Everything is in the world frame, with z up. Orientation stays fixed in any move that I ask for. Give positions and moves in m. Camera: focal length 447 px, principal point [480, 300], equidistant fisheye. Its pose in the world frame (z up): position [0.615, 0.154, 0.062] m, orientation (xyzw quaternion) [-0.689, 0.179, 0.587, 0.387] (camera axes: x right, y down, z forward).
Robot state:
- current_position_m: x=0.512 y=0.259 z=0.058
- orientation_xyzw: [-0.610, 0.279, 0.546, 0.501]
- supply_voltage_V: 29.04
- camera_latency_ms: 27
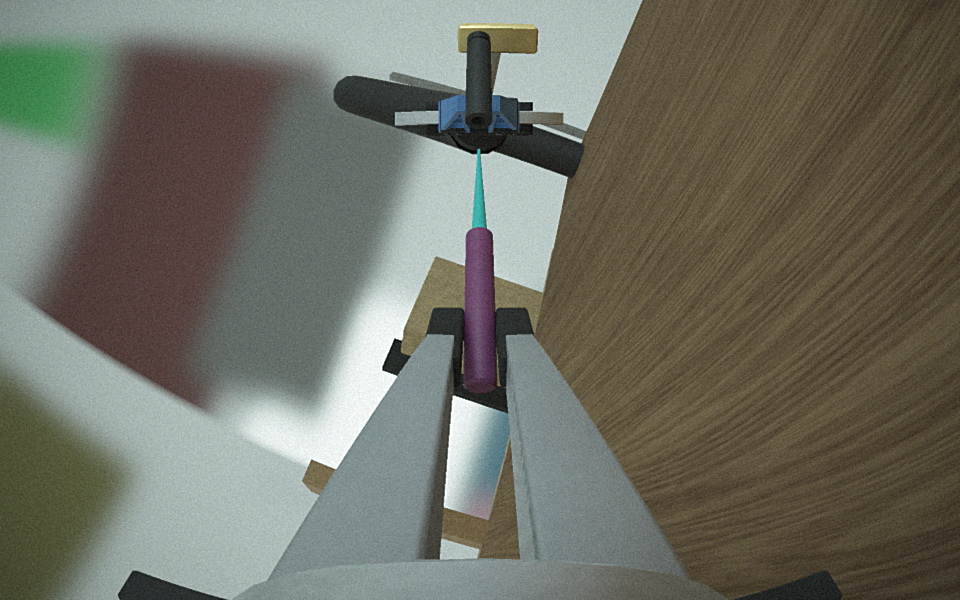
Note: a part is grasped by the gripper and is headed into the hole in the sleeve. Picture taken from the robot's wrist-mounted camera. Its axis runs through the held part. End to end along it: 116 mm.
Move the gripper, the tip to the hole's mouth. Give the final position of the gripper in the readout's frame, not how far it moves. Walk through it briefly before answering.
Now at x=0.512 y=0.259 z=0.058
Move by x=0.008 y=0.015 z=0.006
x: 0.512 + 0.008 = 0.520
y: 0.259 + 0.015 = 0.274
z: 0.058 + 0.006 = 0.064
=> x=0.520 y=0.274 z=0.064
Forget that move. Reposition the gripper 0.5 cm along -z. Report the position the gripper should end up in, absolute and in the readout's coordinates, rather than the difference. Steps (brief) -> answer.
Now at x=0.512 y=0.259 z=0.058
Move by x=0.000 y=0.000 z=-0.005
x: 0.512 + 0.000 = 0.512
y: 0.259 + 0.000 = 0.259
z: 0.058 - 0.005 = 0.053
=> x=0.512 y=0.259 z=0.053
